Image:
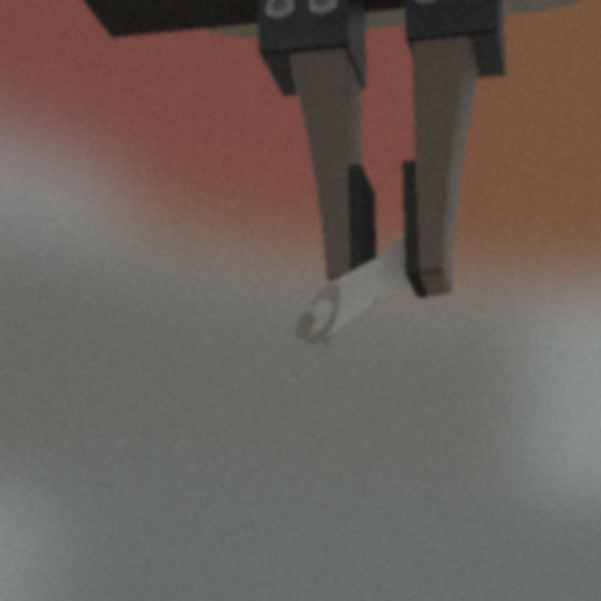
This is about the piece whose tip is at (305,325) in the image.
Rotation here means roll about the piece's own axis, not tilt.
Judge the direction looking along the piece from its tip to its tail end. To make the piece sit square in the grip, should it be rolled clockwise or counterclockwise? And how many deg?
Counterclockwise, 31°
